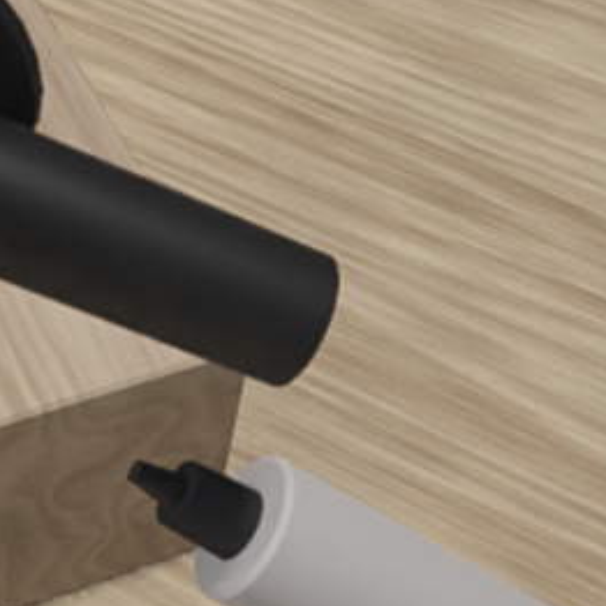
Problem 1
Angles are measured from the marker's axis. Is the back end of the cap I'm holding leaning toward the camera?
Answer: No.
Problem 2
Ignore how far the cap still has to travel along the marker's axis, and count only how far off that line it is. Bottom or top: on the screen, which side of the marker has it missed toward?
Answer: top
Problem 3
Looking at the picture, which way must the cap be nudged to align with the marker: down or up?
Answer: Down
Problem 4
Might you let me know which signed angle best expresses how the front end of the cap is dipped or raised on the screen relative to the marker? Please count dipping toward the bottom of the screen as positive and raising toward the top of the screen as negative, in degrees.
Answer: -7.9°
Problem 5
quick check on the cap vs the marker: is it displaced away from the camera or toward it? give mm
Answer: toward the camera, 18 mm
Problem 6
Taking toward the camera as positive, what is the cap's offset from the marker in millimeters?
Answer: 18 mm
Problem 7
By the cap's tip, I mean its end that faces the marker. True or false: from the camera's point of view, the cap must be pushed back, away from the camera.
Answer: True
